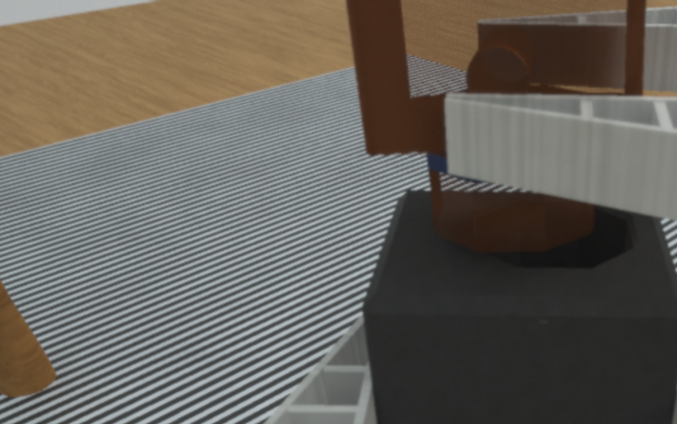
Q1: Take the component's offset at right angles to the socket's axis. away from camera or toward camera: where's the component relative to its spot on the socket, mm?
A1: toward camera, 4.2 mm
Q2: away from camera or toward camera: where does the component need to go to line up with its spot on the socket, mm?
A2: away from camera, 4.2 mm
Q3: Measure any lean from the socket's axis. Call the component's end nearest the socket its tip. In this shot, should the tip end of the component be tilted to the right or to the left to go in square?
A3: It should be tilted to the left.
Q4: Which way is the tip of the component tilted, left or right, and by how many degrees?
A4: Right, 3 degrees
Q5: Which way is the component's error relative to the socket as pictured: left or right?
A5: Left
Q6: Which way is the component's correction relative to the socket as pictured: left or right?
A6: Right
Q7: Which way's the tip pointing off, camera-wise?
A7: Toward the camera.
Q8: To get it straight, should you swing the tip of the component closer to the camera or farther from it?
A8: farther
